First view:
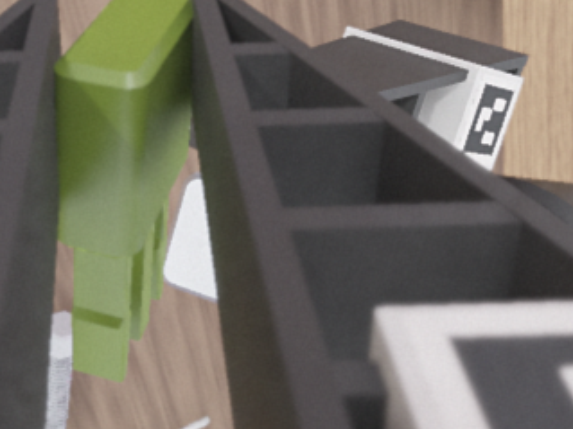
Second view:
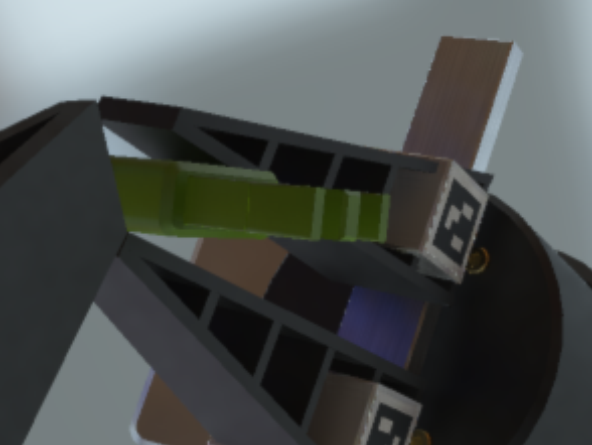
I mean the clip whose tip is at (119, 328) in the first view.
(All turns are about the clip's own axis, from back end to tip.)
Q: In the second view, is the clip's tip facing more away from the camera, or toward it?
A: Toward
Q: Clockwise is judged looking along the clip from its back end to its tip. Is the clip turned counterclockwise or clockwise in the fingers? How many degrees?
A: Clockwise, 19°
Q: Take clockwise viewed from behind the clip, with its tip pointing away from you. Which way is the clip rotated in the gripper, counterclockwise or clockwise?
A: Clockwise
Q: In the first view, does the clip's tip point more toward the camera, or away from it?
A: Away
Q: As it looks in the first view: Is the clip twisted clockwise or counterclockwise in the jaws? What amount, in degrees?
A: Clockwise, 19°
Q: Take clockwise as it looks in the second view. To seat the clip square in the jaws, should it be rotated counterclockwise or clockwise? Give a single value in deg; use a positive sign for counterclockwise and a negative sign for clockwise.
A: -19
